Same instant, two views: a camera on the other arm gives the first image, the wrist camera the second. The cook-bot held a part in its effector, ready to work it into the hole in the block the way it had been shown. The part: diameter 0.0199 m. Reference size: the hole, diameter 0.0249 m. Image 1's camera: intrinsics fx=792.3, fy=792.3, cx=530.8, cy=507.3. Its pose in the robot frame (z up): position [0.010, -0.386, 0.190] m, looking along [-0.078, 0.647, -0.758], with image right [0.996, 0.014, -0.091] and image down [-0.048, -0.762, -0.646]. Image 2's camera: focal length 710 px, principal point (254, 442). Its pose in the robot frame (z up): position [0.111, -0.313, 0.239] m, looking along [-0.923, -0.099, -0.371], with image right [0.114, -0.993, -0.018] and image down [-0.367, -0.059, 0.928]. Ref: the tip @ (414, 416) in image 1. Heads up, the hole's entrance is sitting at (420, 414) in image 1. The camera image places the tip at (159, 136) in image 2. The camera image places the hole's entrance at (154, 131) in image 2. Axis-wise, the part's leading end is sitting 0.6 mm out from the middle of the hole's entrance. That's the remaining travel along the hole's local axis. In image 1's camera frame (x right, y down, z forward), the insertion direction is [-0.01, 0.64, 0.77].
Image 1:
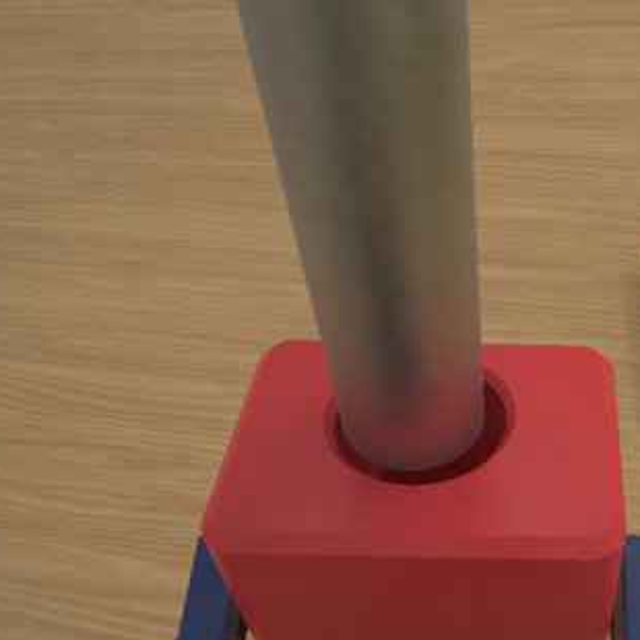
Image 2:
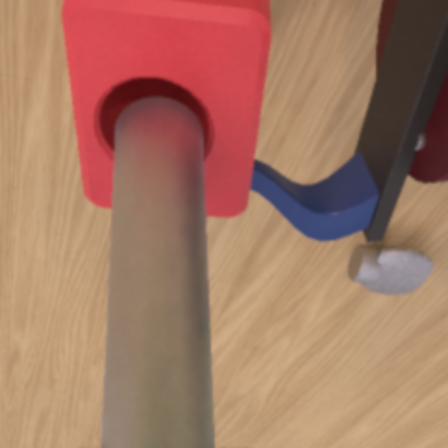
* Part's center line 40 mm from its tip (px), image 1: (374, 143)
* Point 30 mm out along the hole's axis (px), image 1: (395, 222)
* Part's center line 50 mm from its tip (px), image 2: (159, 311)
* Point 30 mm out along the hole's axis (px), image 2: (145, 229)
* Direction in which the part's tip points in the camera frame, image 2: [-0.06, -0.88, 0.46]
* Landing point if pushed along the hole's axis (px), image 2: (159, 134)
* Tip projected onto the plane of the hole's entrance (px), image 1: (414, 419)

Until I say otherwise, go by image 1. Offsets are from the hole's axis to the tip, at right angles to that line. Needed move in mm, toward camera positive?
-1.0 mm

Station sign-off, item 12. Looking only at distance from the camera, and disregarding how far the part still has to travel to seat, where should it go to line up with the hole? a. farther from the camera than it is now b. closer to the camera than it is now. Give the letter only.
a

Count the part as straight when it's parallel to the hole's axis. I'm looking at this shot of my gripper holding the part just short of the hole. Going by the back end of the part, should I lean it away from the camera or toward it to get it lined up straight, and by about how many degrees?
Away from the camera, 3°

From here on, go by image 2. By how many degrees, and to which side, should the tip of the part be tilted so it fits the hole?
3° to the right

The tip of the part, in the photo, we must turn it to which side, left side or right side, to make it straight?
right
